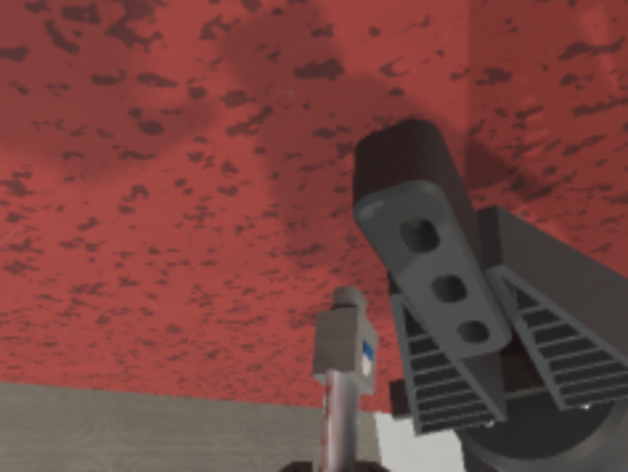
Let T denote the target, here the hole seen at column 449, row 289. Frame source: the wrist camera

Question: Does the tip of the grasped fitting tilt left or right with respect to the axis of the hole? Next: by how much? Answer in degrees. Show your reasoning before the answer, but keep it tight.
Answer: Tip at (350, 295)
30 mm back along its center line: (341, 426)
If it were straight, that would be at (348, 419)
The difference has a component of 8.9 px left
At about 4.75 px/mm, that's 8.9 / 4.75 = 1.9 mm
Its back end leans asin(1.9 / 30) = 4° that way, so its tip points right
=> 4 degrees right
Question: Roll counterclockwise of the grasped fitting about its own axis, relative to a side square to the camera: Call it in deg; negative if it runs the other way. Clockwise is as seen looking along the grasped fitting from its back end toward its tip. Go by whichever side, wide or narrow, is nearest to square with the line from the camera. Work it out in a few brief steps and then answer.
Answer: Across its tip, its midline runs from (337, 297) to (362, 294)
Square to the camera, that would run from (336, 294) to (363, 296)
So it's rolled about 22° counterclockwise
=> 22
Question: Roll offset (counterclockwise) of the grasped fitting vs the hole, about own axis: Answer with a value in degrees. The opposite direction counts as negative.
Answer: -6
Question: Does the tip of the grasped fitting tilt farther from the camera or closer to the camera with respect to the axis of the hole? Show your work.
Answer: If it were straight, the grasped fitting would be seen about 54° from end-on
It's seen about 63° from end-on
Its back end leans 63 - 54 = 9° farther from the camera, so its tip points closer to the camera
=> Closer
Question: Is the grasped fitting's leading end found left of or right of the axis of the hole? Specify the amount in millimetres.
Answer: 22.1 mm left
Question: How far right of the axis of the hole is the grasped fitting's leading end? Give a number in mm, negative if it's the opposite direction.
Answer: -22.1
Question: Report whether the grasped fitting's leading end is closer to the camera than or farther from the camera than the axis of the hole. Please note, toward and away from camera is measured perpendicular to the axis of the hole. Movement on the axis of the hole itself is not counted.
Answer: Closer
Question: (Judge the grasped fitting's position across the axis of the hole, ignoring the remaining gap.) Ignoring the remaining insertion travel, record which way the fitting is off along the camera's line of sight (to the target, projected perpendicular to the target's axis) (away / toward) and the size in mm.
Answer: Toward, 4.0 mm
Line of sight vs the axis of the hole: 54 degrees
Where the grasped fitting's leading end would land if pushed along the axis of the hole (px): (350, 282)
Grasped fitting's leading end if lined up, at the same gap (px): (449, 303)
